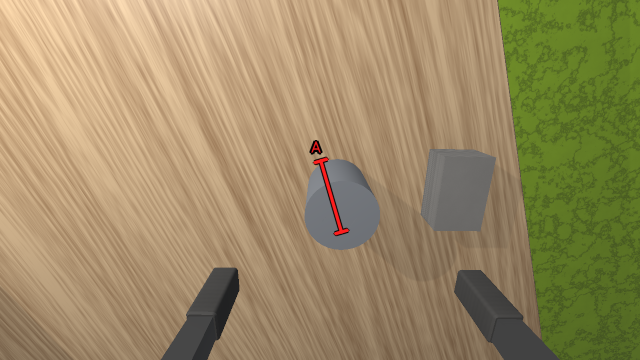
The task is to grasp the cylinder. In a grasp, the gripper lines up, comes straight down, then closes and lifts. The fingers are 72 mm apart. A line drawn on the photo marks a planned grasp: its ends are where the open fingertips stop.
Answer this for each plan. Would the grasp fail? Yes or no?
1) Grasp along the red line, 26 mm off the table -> No
